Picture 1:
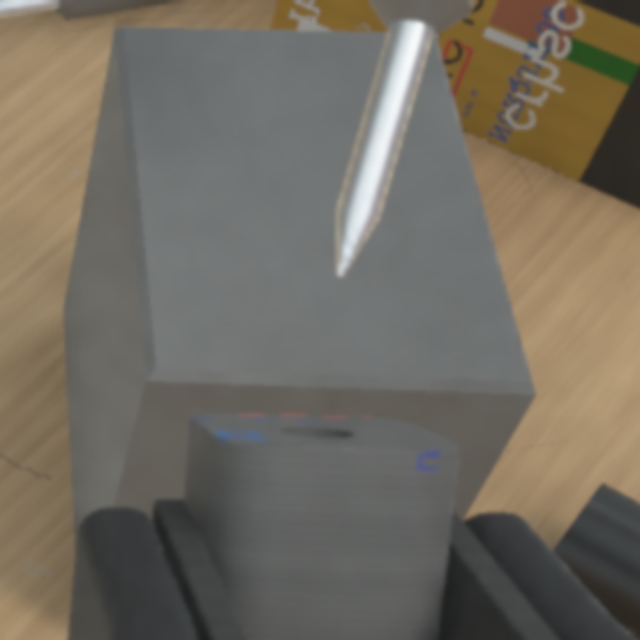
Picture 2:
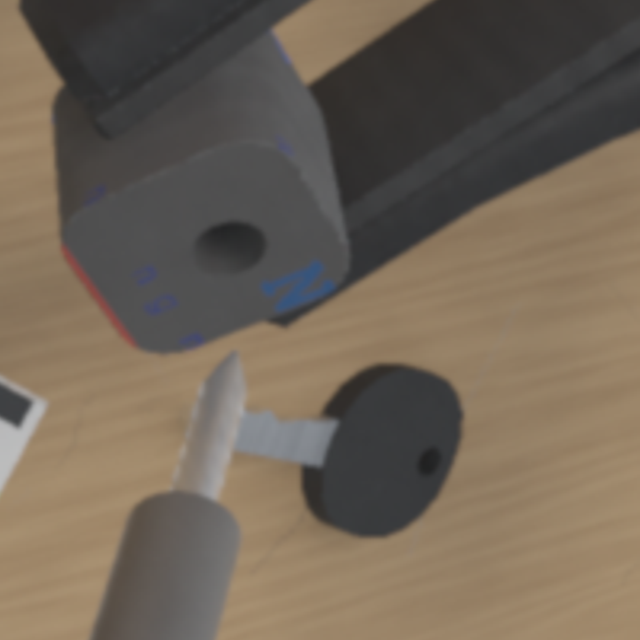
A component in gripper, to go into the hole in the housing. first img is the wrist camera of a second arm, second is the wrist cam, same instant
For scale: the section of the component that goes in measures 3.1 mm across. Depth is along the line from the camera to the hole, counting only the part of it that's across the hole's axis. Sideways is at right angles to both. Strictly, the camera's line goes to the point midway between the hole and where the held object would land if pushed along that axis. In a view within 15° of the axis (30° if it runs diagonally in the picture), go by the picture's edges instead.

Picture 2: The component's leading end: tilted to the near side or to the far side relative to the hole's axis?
far side

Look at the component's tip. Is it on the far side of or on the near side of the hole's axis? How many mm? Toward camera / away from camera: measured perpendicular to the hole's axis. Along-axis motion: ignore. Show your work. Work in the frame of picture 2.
Picture 2: leading end at [234, 352], hole at [228, 249]
Picture 1: leading end at [339, 276], hole at [317, 432]
Let g be the gap along the axis, d the offset away from picture 2's camera, and s the offset to the right in picture 2
s ≈ -0.6 mm
In picture 2 it looks 7.2 mm out along the axis: 0.67 g + 0.75 d = 7.2
In picture 1 it looks 11.3 mm out along the axis: 0.99 g + 0.01 d - 0.13 s = 11.3
Solving: g = 11.3 mm, d = -0.5 mm
Final answer: 0.5 mm to the near side
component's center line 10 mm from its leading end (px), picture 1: [378, 141]
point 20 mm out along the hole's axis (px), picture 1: [343, 153]
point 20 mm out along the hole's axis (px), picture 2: [256, 443]
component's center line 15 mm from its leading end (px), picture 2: [196, 485]
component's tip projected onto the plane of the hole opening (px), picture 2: [219, 245]
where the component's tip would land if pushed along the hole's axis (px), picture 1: [324, 432]
